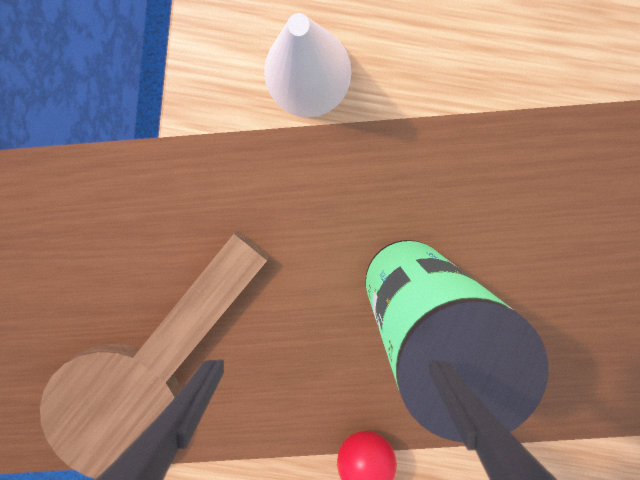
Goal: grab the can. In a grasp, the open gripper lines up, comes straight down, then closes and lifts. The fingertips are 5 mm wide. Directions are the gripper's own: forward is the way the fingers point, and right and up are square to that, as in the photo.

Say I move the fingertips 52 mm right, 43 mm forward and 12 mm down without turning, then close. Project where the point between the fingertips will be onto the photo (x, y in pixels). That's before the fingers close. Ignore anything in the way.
[454, 348]

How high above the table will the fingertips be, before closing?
108 mm

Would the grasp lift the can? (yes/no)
yes

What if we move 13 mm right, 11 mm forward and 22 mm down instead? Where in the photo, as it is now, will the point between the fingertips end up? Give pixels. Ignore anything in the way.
[363, 413]

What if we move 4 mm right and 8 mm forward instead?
[339, 355]

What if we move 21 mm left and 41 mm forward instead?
[275, 321]

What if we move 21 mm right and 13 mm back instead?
[401, 385]
